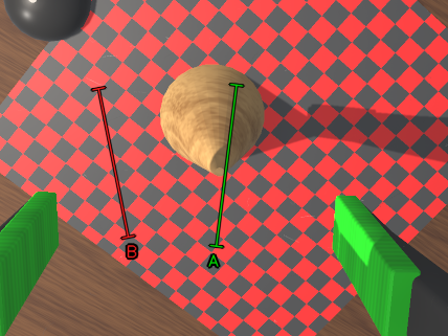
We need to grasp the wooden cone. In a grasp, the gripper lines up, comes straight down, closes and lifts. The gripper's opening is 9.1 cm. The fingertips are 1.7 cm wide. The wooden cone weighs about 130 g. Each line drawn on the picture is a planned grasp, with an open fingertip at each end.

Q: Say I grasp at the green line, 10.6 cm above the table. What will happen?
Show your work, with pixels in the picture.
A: Open fingertips: [216, 246] and [236, 85]
Way in: clear.
The fingers overlap it by 0.8 cm from their tips.
Width at the pads: 0.9 cm
Once gripped, the pads press on it about 20° from head-on.
Weight: about 130 g
Center of mass: [213, 126], 0.0 cm horizontally from the middle of where it's gripped
The pads can hold that.
Answer: It's held firmly, and lifts cleanly.
